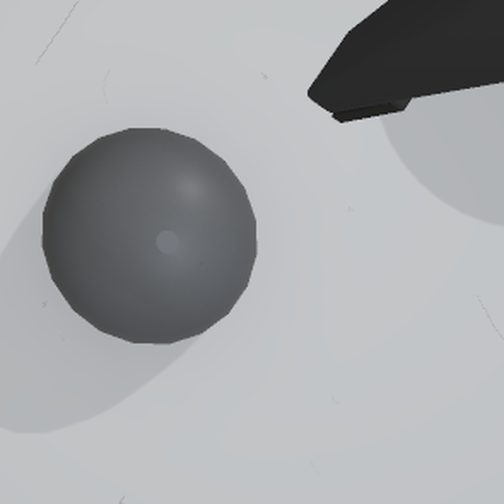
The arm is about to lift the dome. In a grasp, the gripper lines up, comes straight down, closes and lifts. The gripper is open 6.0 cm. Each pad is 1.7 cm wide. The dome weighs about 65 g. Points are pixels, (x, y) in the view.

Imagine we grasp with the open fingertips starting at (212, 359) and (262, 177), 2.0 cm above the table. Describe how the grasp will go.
It slips out of the fingers as they lift.
